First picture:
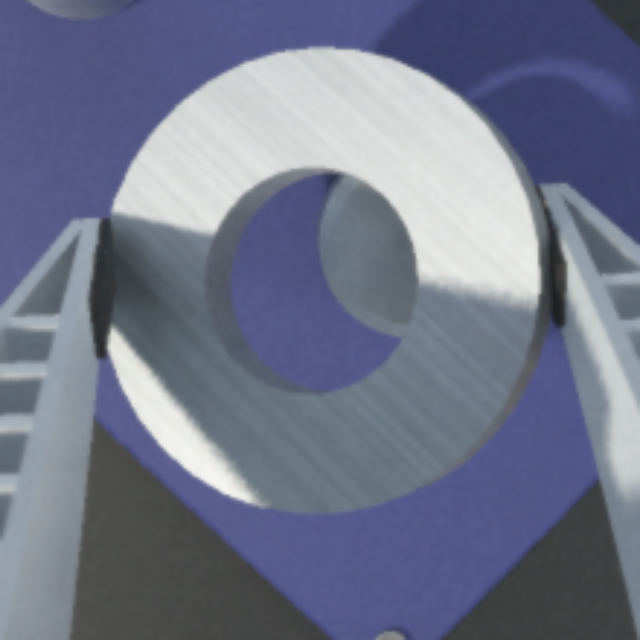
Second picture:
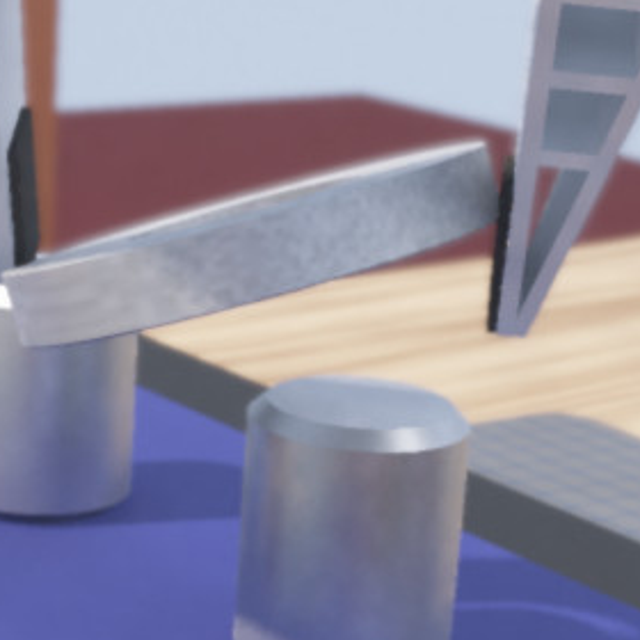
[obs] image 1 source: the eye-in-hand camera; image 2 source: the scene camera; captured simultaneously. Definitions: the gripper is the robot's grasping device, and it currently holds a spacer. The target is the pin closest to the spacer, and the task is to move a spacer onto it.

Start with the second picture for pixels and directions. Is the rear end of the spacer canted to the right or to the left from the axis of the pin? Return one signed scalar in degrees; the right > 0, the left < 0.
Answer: -19.7
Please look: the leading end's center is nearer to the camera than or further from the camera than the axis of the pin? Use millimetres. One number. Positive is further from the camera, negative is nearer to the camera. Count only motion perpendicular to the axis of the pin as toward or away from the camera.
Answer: -3
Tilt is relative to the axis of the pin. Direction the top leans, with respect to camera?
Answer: Away from the camera.
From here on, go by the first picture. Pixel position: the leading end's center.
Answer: (331, 281)
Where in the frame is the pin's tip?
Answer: (417, 242)
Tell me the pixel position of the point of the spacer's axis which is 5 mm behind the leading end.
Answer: (317, 280)
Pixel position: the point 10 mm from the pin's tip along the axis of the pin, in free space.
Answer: (422, 246)
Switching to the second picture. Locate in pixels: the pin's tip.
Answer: (361, 401)
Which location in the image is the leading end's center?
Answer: (264, 278)
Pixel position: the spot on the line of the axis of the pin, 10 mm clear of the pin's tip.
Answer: (367, 316)
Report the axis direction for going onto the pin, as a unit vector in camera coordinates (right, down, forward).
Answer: [-0.09, 0.94, 0.33]
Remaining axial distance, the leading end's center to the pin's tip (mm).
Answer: 14 mm
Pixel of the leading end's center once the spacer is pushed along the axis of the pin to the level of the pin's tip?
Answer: (256, 399)
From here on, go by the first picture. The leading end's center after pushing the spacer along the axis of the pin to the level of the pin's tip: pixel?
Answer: (329, 273)
